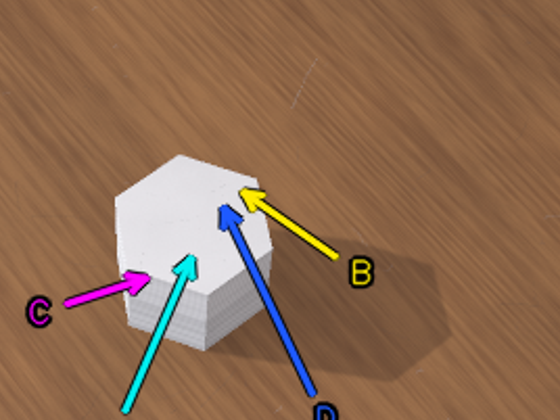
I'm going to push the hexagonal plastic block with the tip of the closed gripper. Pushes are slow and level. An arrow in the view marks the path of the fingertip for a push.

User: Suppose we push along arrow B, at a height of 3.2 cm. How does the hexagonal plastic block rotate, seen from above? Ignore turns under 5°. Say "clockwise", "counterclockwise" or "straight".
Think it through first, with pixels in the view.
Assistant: The push goes from (335, 256) to (244, 192).
In the view, it goes mostly left.
The center of mass is at (191, 253). Projected to the push's height, it's at (192, 234).
The push's line passes above the center of mass.
Pushing left, above the center of mass, turns it counterclockwise.
Answer: counterclockwise
